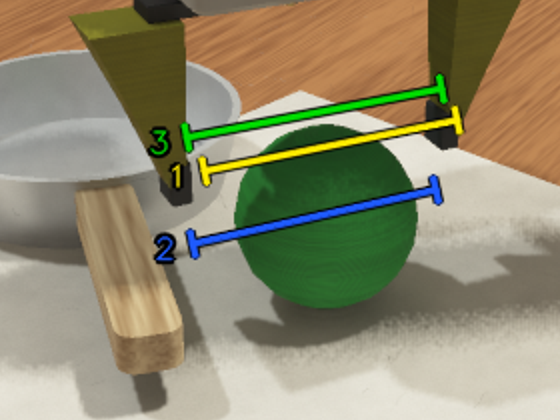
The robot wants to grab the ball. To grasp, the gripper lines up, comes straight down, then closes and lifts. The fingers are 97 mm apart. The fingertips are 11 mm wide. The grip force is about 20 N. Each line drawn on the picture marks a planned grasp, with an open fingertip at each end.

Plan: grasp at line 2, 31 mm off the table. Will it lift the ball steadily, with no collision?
Yes
